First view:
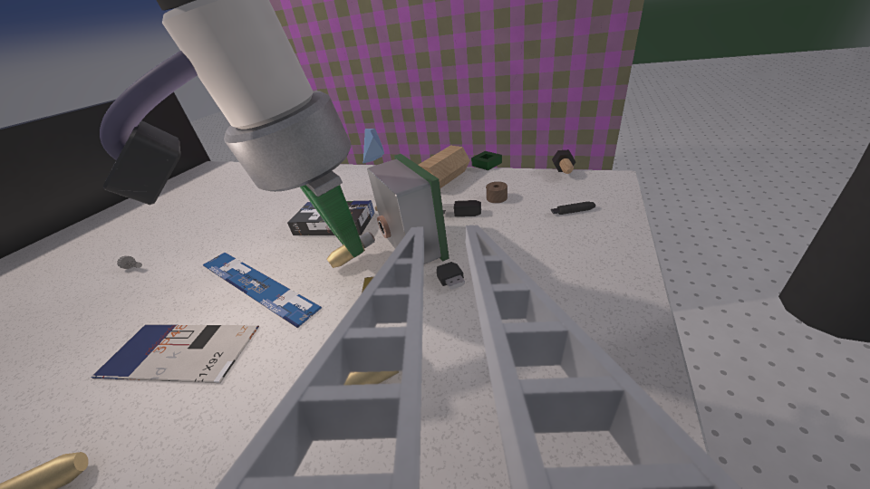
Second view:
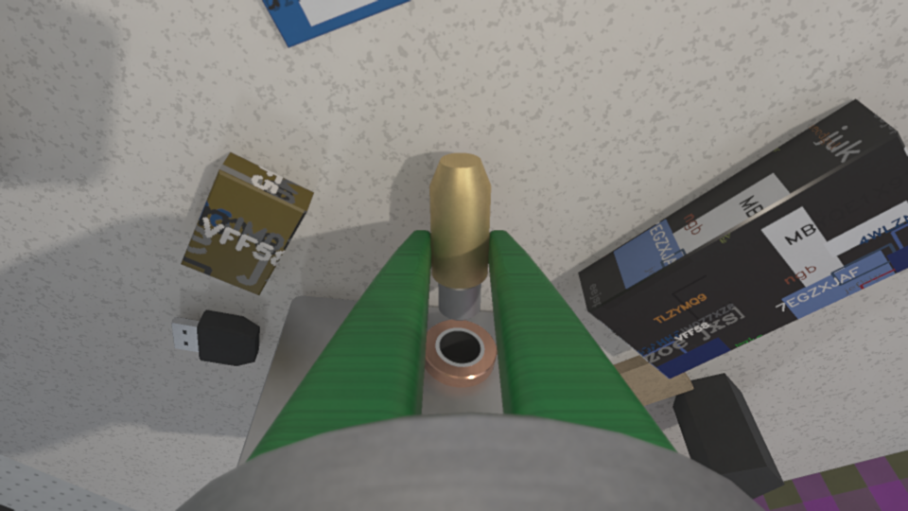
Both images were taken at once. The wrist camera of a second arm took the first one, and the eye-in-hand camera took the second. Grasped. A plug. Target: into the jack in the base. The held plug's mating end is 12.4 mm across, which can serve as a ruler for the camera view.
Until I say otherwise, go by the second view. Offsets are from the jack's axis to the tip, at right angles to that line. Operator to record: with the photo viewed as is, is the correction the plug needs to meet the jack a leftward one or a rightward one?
Rightward
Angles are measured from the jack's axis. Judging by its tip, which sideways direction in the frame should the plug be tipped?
Left
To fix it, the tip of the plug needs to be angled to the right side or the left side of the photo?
It needs to be angled to the left side.
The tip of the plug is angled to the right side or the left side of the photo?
It is angled to the right side.
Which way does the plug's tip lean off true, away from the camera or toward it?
Toward
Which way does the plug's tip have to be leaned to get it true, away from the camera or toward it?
Away
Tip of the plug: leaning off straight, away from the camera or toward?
Toward
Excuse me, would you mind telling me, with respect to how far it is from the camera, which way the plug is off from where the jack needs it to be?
Too far from the camera
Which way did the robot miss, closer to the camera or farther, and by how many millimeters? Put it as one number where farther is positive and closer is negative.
+3.9 mm
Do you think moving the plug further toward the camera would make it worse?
No
